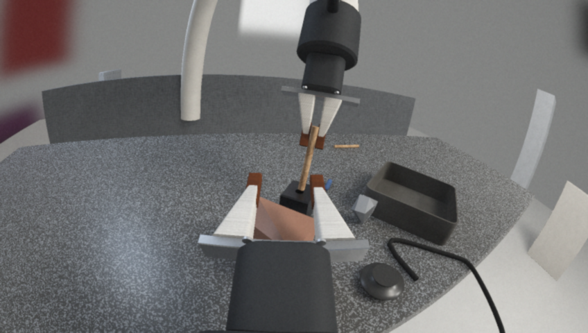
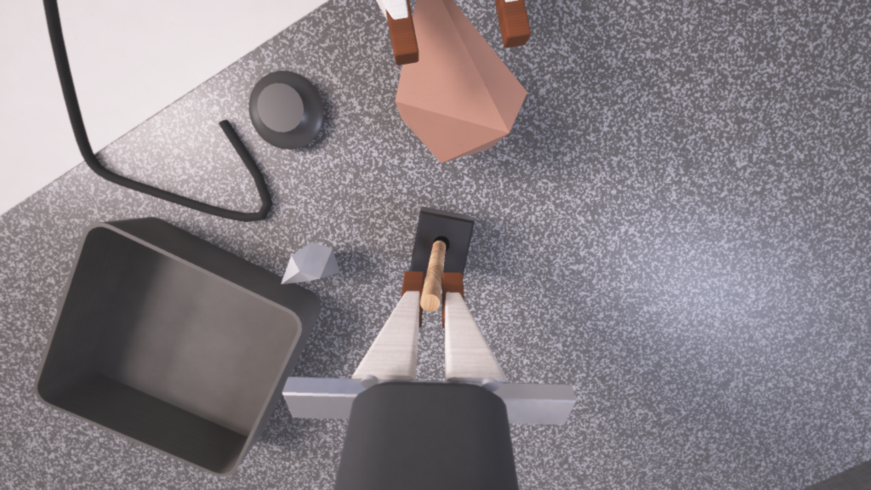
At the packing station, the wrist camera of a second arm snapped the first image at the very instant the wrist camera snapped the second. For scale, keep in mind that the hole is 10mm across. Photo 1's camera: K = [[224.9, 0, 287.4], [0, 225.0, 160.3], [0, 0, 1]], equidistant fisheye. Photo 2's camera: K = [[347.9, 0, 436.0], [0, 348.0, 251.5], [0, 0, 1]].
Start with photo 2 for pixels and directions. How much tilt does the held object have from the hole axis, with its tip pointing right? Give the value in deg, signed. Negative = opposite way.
3
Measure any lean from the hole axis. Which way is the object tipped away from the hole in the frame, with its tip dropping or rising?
rising
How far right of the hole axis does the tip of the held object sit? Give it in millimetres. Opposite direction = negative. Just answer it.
-1.3
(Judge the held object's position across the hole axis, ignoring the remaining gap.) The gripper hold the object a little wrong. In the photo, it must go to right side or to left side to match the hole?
Right side
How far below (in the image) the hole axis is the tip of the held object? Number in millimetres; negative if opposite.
1.0
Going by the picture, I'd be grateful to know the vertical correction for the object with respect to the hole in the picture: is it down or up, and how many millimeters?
Up, 1.0 mm
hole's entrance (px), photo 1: (299, 191)
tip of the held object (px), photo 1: (301, 188)
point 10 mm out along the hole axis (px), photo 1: (300, 184)
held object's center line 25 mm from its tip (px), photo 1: (305, 168)
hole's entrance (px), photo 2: (441, 244)
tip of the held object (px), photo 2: (439, 246)
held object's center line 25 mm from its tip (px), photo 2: (436, 261)
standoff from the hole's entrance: 3.2 mm
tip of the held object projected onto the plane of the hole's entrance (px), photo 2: (439, 245)
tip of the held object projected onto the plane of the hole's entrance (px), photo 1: (300, 191)
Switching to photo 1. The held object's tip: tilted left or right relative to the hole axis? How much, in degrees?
4 degrees left
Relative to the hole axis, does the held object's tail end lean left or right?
right
